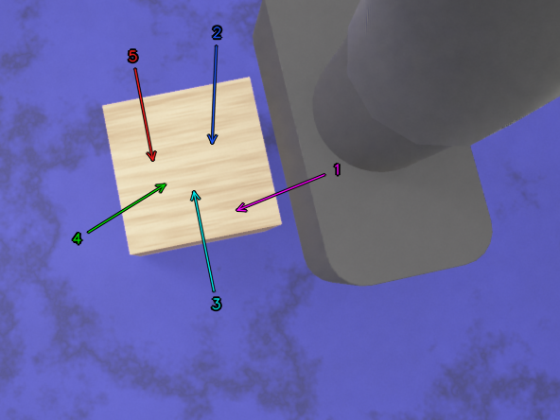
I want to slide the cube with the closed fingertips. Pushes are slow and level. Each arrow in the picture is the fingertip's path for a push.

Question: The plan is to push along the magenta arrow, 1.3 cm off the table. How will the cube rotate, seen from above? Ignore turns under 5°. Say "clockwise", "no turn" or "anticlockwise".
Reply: clockwise
